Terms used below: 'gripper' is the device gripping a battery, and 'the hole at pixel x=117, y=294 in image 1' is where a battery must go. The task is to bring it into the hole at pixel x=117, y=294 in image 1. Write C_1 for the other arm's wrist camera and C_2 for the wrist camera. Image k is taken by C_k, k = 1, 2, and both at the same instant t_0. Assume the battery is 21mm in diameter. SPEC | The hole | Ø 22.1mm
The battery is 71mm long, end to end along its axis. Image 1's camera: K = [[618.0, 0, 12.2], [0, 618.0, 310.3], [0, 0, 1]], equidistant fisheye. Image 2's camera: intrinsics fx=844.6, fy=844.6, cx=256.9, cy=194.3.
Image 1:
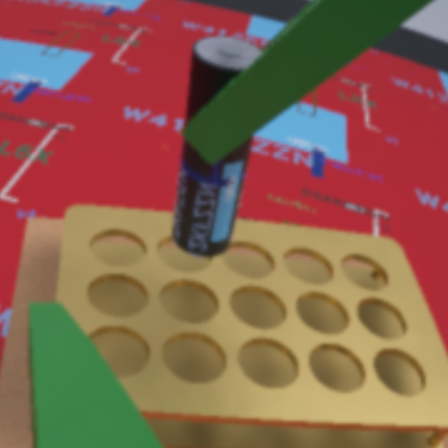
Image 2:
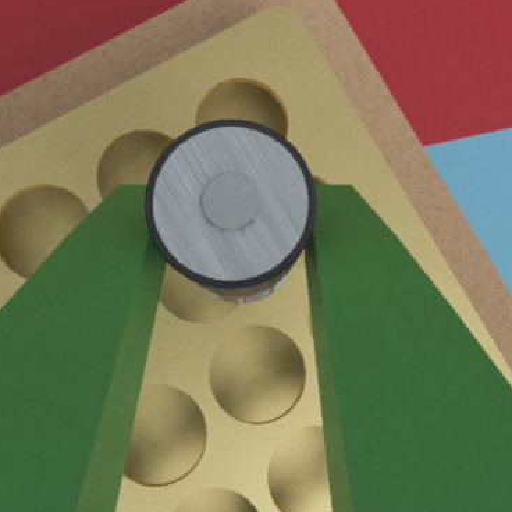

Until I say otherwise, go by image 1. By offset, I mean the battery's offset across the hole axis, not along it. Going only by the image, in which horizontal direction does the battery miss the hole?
Rightward
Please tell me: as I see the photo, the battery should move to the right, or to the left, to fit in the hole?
To the left
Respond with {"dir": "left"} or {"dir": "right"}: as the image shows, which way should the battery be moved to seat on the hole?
{"dir": "left"}
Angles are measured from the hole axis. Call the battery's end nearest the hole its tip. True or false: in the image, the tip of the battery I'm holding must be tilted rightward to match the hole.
False
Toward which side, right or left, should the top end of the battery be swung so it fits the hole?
right
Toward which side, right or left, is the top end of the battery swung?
left
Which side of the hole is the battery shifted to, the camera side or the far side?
The far side, 12.6 mm.
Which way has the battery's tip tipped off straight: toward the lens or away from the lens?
Away from the lens, by 5.2°.
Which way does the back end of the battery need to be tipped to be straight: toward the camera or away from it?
The back end needs to be tipped away from the camera.
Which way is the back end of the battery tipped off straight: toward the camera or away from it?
The back end is tipped toward the camera.
